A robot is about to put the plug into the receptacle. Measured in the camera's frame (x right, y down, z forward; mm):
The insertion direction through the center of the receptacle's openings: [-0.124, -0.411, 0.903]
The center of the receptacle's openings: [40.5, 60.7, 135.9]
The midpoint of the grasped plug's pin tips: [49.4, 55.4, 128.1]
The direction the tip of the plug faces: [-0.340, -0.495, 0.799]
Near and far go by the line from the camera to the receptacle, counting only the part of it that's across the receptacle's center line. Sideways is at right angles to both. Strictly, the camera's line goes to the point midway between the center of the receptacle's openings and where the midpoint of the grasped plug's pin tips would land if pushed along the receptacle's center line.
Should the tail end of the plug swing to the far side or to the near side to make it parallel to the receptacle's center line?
Near side

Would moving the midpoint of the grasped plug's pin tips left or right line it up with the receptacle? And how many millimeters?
Left, 11.0 mm

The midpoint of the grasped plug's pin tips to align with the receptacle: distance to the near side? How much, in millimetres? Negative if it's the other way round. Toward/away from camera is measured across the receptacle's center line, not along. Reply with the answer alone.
-3.3

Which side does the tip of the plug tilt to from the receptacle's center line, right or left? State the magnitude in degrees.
Left, 8°
